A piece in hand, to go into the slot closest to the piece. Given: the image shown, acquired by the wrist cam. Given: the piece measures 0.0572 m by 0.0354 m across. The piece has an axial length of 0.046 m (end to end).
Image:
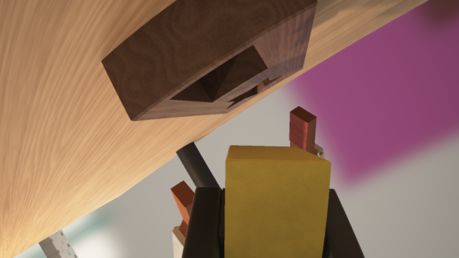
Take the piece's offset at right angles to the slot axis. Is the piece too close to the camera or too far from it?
Too close
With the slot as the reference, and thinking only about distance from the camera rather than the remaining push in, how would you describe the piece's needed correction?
Further from the camera
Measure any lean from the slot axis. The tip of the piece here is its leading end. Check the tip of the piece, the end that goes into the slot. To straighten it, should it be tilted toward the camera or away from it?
Away from it
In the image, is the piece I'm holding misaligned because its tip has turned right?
Yes
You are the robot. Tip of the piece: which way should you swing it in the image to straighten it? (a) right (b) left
b
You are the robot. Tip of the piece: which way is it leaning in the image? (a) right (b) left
a
